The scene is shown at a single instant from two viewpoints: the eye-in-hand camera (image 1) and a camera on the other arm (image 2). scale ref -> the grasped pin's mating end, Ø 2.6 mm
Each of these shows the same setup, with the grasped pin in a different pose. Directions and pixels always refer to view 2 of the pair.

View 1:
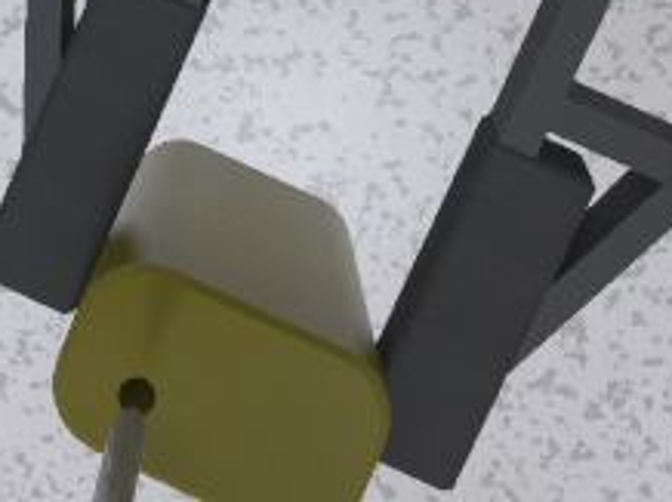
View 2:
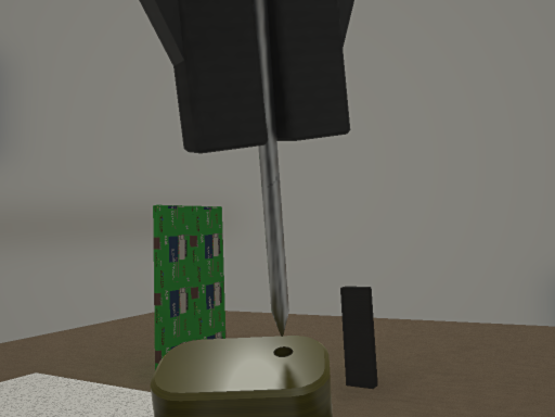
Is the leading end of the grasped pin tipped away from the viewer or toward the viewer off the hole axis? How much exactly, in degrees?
0.5 degrees away
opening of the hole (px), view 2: x=283, y=351
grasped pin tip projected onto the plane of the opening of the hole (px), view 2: x=283, y=351

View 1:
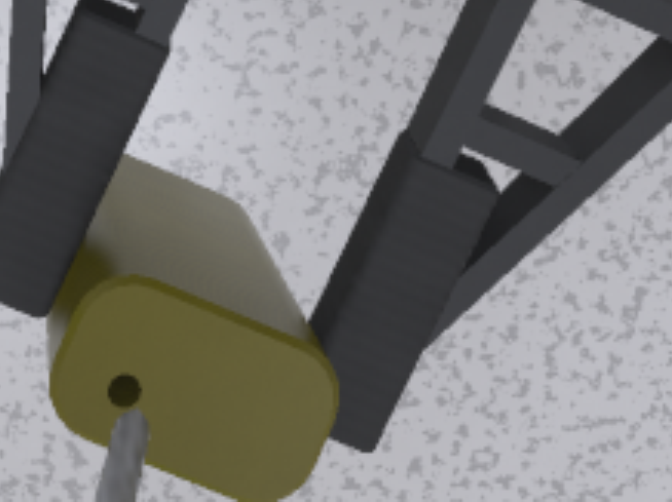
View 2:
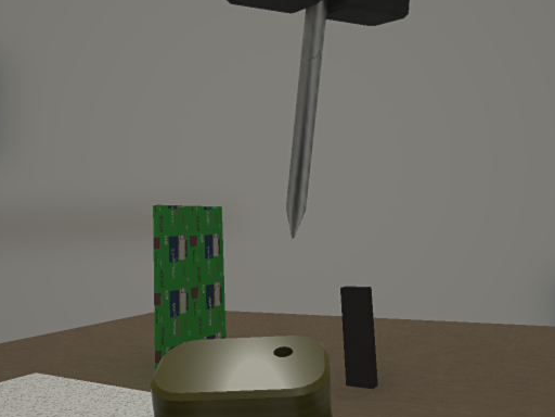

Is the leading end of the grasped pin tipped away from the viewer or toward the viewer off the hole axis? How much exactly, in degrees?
1.0 degrees toward
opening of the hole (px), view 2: x=283, y=351
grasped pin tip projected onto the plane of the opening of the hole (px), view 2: x=301, y=371

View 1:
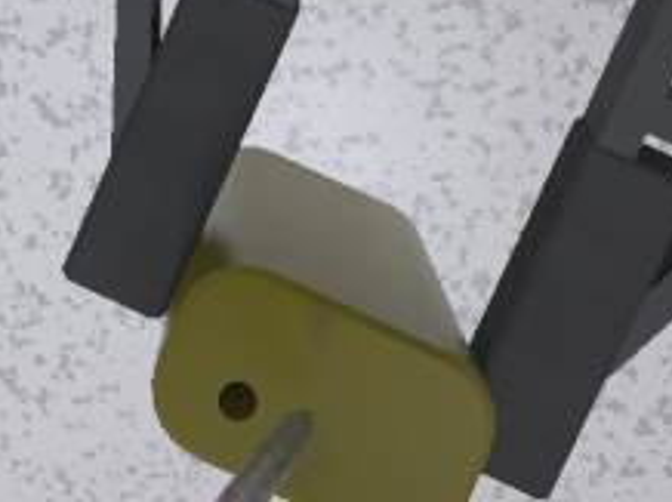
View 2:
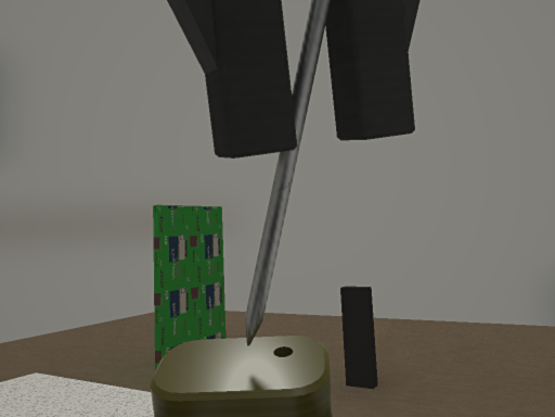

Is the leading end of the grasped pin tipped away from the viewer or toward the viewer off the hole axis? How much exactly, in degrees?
6.1 degrees toward
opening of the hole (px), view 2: x=283, y=351
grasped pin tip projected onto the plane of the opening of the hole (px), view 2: x=249, y=362

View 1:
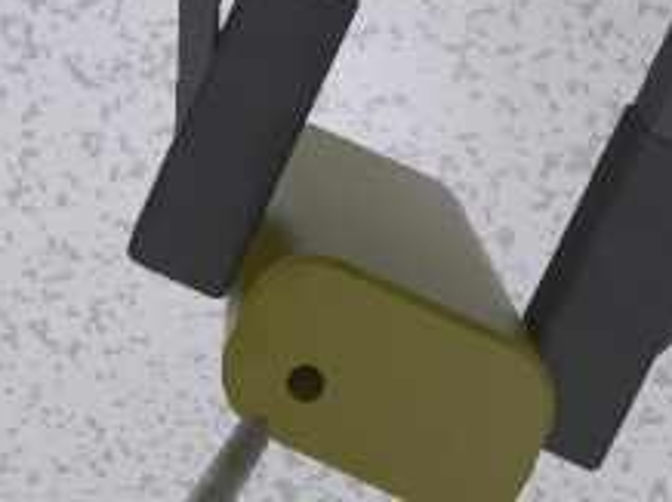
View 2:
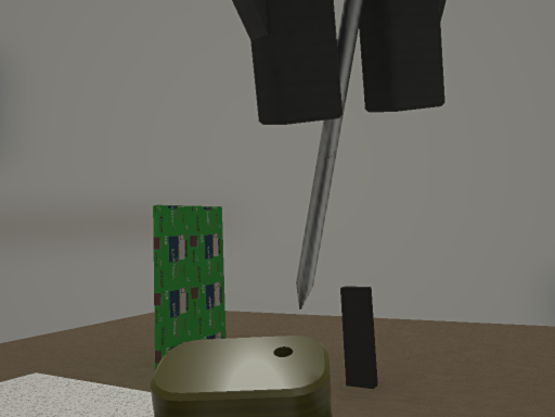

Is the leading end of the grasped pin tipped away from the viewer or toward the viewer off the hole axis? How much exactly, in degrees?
1.9 degrees toward
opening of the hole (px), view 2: x=283, y=351
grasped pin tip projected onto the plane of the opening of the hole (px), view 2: x=302, y=345
